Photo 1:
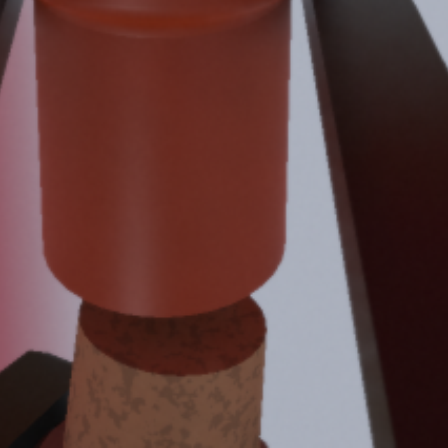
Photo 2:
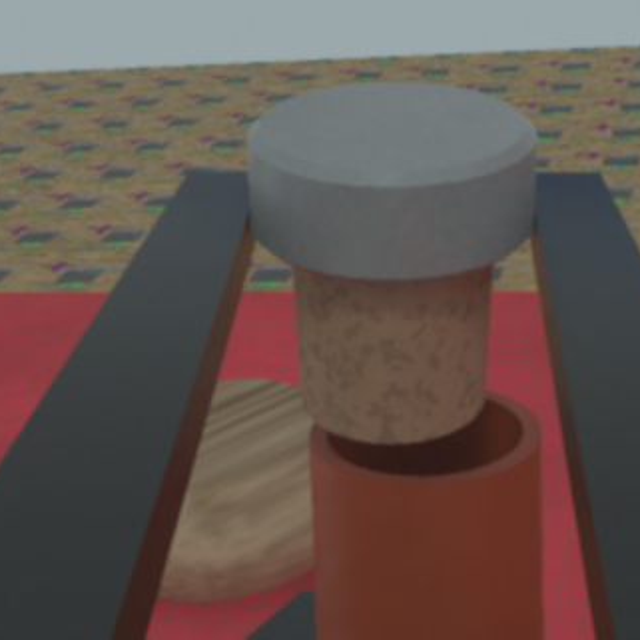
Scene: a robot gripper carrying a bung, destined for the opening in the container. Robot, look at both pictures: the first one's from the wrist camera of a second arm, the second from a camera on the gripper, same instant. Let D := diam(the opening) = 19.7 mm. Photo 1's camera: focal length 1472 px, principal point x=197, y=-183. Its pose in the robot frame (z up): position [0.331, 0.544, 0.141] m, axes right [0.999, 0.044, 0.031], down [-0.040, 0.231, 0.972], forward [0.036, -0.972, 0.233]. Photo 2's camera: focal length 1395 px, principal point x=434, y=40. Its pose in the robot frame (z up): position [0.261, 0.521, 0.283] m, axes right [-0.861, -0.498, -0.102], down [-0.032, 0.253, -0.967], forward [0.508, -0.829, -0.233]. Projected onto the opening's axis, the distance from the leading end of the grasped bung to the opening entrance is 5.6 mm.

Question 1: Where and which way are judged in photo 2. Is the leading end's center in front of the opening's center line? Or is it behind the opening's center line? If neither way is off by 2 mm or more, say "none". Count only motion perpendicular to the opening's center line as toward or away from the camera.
In front
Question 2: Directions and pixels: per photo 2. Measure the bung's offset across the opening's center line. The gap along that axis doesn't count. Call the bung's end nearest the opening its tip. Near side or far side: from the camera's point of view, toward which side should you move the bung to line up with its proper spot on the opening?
Far side
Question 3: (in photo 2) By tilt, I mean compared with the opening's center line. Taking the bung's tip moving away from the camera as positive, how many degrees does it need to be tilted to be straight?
-7.0°
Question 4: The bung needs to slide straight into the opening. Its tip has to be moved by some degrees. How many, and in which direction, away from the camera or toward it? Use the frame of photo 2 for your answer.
7.0 degrees, toward the camera.
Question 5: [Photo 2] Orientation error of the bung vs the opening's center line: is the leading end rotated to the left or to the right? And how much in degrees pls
Left, 1.5°
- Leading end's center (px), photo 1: x=172, y=318
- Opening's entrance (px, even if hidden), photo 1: x=164, y=238
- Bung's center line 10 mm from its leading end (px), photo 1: x=164, y=410
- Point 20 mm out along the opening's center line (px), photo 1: x=165, y=406
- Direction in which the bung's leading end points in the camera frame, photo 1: [0.08, -0.97, -0.24]
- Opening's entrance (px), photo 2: x=425, y=430
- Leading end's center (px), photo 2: x=393, y=392
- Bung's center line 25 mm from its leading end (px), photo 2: x=392, y=149
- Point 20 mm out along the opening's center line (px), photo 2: x=419, y=237
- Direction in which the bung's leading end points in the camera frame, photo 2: [-0.01, 0.96, 0.28]
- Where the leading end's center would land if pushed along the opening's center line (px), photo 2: x=395, y=447
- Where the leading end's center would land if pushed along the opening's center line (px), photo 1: x=172, y=267
